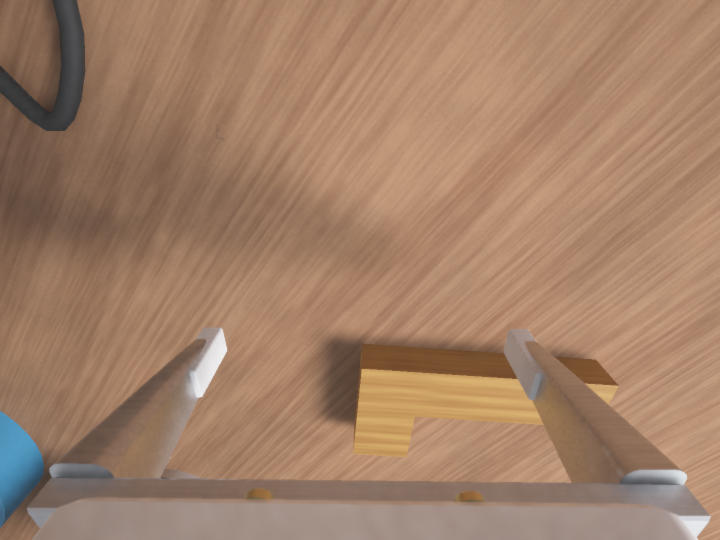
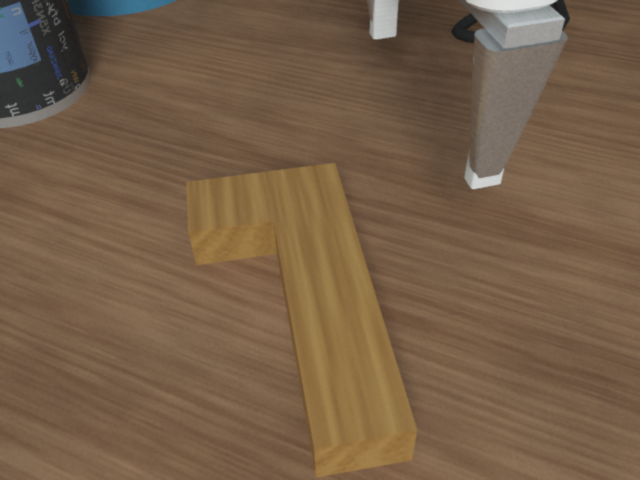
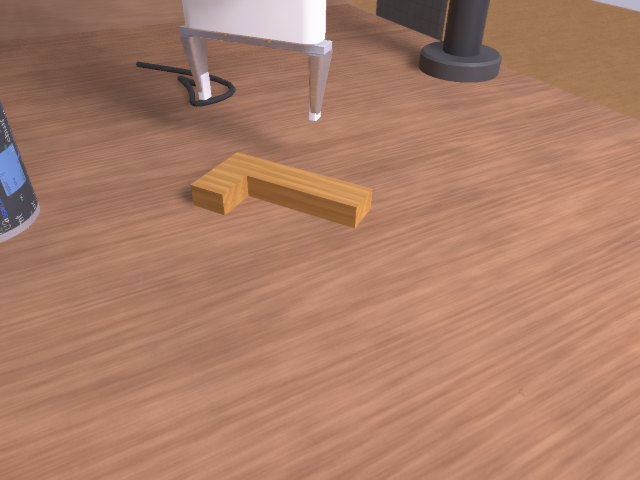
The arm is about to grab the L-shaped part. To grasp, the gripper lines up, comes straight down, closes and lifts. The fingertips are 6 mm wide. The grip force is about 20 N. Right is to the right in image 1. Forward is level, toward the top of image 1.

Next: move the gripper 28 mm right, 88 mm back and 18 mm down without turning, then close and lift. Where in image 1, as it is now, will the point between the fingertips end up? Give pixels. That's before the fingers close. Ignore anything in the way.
(422, 466)

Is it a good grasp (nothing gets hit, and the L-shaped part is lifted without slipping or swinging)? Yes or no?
No
